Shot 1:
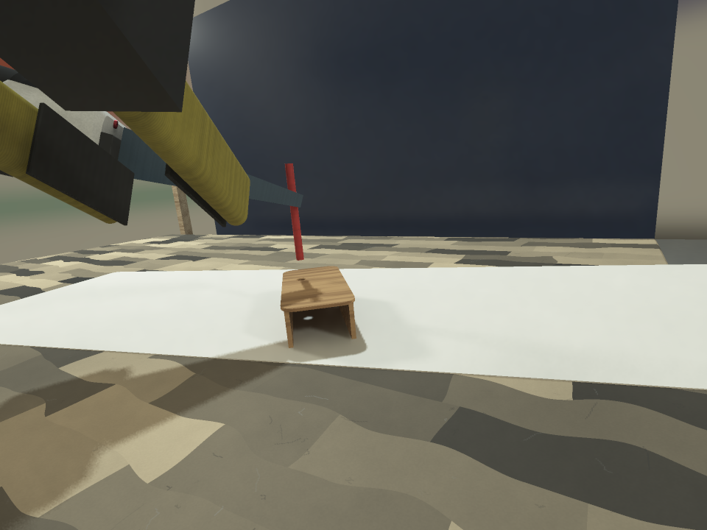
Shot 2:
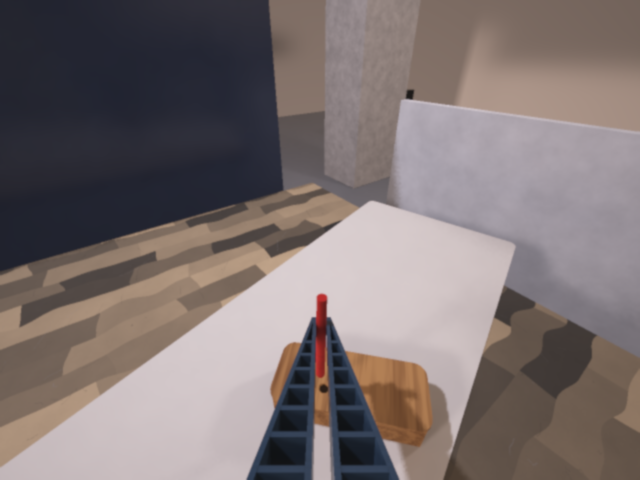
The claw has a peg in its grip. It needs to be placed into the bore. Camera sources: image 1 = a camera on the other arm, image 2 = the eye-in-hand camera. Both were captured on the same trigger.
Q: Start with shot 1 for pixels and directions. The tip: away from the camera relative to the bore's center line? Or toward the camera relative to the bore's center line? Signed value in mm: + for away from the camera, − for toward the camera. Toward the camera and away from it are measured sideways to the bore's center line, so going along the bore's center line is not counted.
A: +3
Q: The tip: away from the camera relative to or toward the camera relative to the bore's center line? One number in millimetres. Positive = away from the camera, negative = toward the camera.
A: +3
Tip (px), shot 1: (300, 259)
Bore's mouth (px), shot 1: (301, 279)
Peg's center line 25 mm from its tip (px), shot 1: (296, 227)
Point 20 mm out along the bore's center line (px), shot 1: (298, 254)
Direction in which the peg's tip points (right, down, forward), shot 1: [0.08, 0.97, 0.25]
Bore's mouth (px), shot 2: (323, 388)
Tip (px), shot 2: (320, 373)
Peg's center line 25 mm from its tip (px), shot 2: (320, 351)
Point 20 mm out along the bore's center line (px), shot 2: (324, 372)
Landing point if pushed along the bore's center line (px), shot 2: (320, 385)
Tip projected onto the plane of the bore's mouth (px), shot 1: (302, 278)
